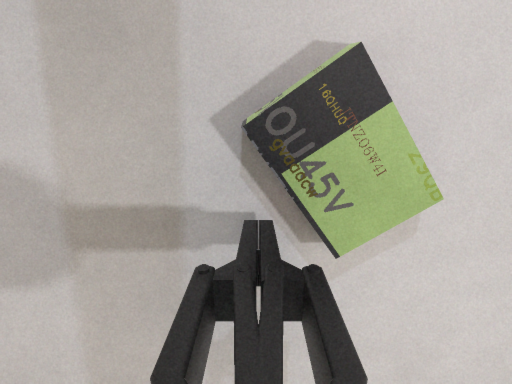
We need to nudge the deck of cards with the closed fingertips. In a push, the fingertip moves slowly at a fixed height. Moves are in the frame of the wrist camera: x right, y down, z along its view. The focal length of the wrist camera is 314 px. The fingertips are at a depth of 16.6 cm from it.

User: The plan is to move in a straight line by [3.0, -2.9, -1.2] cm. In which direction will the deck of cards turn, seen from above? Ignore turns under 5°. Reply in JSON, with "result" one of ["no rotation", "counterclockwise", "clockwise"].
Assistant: {"result": "no rotation"}

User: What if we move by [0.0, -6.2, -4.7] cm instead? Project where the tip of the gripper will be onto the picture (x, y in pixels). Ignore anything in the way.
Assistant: [259, 90]

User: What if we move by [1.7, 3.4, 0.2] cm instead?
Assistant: [289, 299]

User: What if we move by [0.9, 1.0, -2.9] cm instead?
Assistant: [279, 268]

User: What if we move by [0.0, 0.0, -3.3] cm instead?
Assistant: [259, 247]
